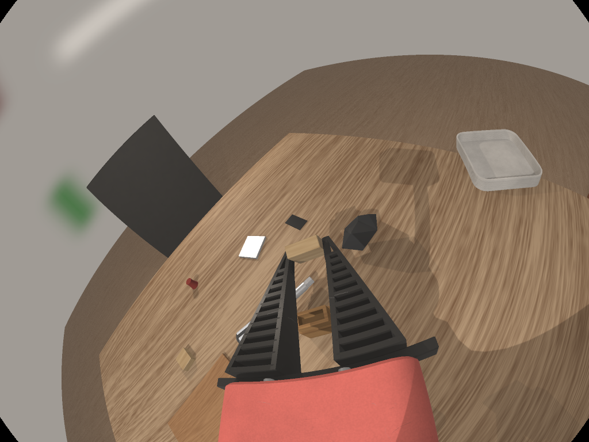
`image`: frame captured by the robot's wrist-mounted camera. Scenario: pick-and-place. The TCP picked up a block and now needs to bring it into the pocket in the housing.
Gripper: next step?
Swing the block's back end 21° up in the image, pivoting on its leading end. Move the block 21.9 mm left and 35.8 mm down in the image. Then slide it straight in.
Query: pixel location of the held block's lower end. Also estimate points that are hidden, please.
[312, 253]
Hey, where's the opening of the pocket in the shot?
[310, 317]
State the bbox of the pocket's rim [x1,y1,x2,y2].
[297, 308, 324, 325]
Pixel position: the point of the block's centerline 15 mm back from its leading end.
[306, 249]
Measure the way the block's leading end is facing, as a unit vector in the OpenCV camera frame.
[0.37, 0.31, 0.87]
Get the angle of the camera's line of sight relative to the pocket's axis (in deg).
27
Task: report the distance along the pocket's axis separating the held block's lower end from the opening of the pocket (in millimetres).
46.9
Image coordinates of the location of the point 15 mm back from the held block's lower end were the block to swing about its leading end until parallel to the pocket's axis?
[305, 243]
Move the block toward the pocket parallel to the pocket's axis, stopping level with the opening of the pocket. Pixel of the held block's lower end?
[330, 277]
